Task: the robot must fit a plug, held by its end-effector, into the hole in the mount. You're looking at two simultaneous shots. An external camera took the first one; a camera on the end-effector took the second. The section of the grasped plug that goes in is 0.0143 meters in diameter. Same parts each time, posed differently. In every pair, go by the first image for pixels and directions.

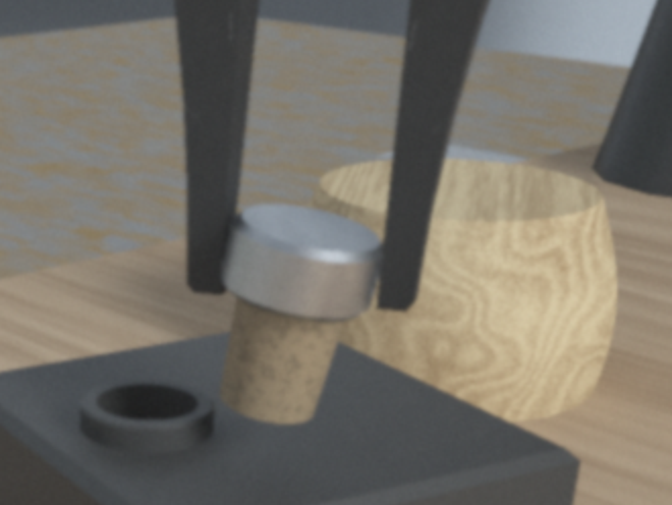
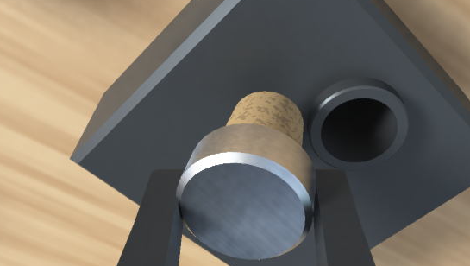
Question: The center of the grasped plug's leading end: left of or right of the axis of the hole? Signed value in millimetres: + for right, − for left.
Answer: 17
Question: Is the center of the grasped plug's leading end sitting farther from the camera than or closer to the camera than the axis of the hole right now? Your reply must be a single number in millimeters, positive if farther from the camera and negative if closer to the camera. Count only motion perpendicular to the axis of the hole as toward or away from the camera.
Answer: -8
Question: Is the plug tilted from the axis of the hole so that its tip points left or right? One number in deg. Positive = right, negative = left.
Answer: -9
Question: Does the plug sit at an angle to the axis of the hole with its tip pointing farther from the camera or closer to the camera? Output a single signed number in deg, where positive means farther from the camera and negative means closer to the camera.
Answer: 2
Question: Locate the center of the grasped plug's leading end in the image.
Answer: (266, 402)

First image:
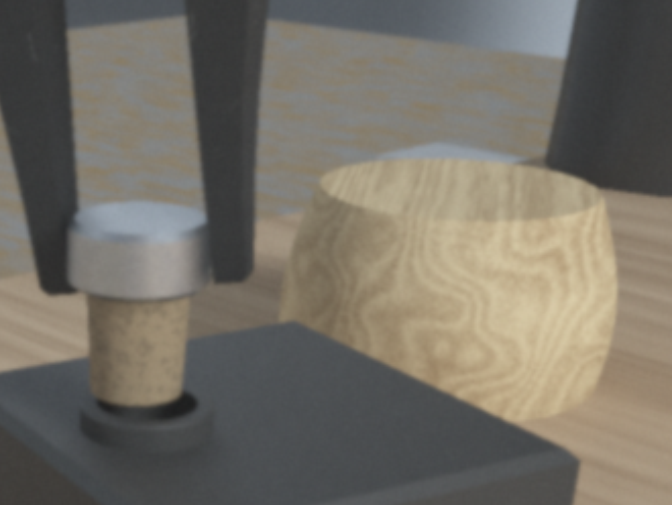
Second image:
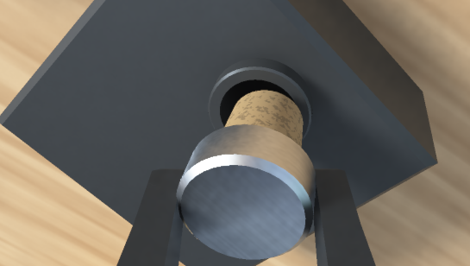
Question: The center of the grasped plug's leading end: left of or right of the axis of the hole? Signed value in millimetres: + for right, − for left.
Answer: -2
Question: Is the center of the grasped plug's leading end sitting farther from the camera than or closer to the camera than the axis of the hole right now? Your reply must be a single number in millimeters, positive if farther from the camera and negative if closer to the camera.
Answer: 1
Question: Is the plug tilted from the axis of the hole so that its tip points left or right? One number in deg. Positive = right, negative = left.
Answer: 0
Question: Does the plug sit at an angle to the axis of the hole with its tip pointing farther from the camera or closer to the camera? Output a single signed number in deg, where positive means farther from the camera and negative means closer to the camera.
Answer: 0
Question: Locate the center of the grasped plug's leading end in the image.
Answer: (135, 388)
